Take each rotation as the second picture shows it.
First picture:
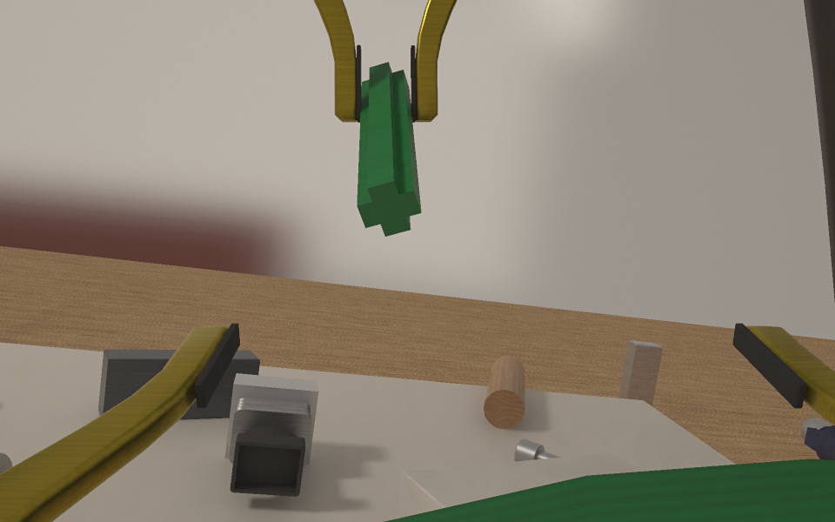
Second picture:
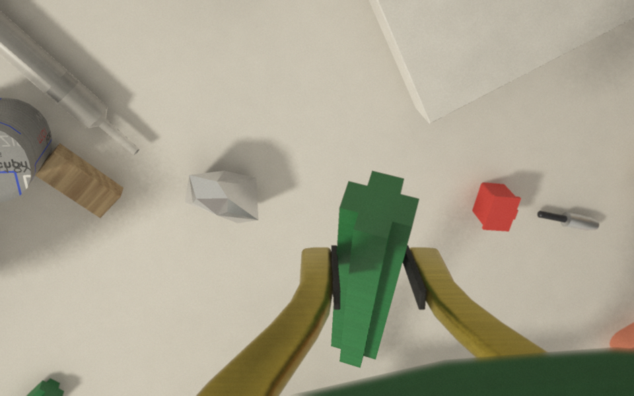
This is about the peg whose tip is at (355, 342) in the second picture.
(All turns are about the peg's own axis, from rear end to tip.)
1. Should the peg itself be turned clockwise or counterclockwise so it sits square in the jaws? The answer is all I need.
Counterclockwise
